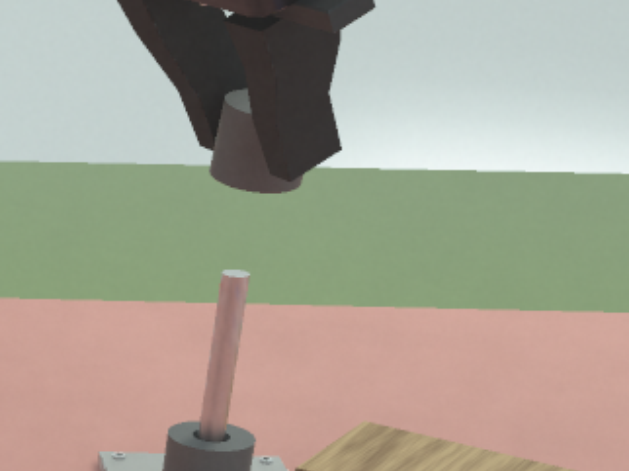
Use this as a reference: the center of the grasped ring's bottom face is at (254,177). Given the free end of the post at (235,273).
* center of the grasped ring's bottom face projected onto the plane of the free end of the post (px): (241,267)
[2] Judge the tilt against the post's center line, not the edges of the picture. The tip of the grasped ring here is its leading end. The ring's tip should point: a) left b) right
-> b
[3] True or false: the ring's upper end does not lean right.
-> false
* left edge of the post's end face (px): (221,272)
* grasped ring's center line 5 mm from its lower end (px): (258,159)
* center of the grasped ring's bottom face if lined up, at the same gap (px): (249,182)
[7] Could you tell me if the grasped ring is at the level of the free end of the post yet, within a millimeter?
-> no
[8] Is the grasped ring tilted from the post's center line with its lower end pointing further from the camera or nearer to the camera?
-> further
